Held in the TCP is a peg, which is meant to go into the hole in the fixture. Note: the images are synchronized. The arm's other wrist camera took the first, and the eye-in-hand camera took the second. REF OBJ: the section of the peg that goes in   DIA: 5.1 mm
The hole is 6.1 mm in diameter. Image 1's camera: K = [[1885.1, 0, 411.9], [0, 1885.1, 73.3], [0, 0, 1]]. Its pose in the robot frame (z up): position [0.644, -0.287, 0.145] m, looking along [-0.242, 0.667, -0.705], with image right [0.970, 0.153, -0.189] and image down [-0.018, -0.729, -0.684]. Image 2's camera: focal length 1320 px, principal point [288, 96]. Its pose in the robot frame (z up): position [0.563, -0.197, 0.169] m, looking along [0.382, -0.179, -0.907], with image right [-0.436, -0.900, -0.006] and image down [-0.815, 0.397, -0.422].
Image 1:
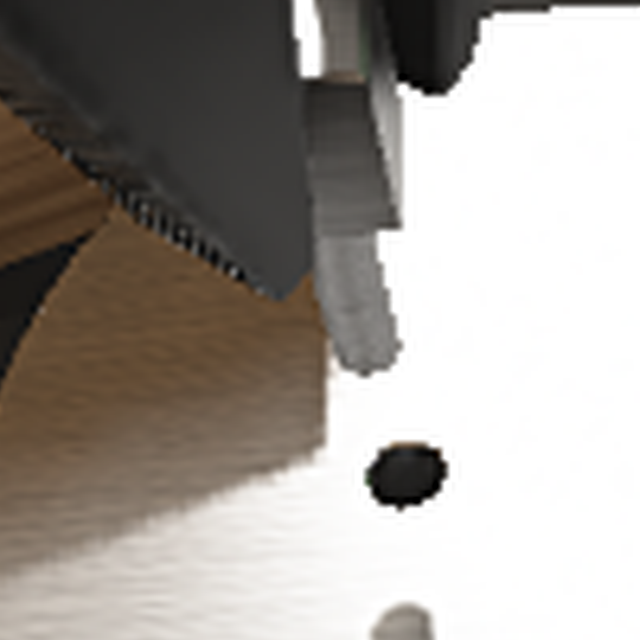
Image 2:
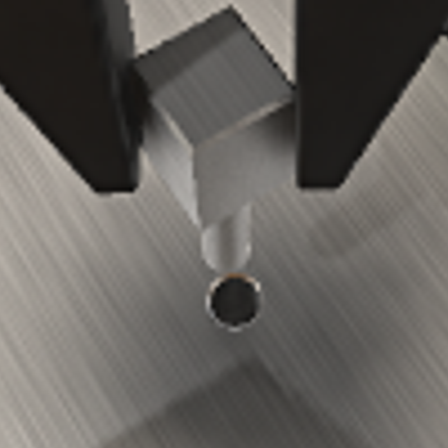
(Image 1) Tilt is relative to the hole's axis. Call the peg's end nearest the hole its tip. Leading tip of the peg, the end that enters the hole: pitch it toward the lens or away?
Toward the lens
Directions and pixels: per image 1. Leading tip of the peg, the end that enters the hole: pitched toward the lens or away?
Away
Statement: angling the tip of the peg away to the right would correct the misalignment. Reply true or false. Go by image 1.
true
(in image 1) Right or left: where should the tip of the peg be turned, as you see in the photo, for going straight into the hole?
right
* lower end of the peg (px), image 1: [369, 349]
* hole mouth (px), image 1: [406, 473]
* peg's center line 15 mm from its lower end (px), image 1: [337, 230]
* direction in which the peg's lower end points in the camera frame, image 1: [0.13, 0.65, 0.75]
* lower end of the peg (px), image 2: [226, 251]
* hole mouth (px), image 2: [235, 300]
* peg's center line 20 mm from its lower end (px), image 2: [219, 167]
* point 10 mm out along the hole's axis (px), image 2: [231, 275]
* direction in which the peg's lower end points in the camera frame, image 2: [-0.01, 0.50, 0.87]
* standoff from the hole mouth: 17 mm
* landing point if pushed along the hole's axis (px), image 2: [233, 296]
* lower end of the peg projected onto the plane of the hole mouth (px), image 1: [412, 473]
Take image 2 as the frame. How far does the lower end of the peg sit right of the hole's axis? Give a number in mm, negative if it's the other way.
0
